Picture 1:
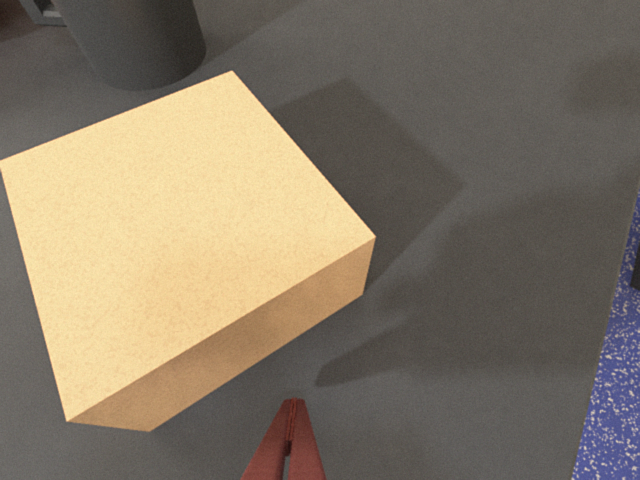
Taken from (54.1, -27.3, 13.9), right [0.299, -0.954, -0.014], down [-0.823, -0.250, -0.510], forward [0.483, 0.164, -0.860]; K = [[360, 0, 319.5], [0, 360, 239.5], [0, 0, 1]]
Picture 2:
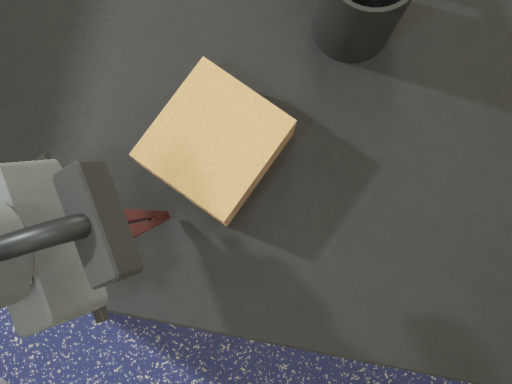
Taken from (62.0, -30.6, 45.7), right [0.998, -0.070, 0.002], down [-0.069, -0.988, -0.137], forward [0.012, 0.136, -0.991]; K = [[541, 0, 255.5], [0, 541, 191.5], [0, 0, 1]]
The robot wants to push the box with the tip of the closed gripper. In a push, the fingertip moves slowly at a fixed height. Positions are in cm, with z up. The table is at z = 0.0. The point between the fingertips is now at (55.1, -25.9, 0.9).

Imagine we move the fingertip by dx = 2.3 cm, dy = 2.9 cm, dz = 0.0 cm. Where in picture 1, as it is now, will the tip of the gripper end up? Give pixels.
(242, 314)

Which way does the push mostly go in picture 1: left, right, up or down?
up

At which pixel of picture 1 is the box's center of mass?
(194, 233)

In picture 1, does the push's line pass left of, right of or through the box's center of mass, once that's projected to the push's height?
Through it

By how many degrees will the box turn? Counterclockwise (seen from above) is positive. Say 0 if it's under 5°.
0

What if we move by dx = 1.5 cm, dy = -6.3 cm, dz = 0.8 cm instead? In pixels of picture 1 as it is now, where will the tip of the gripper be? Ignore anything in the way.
(505, 417)

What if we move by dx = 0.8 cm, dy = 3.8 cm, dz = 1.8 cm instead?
(183, 332)
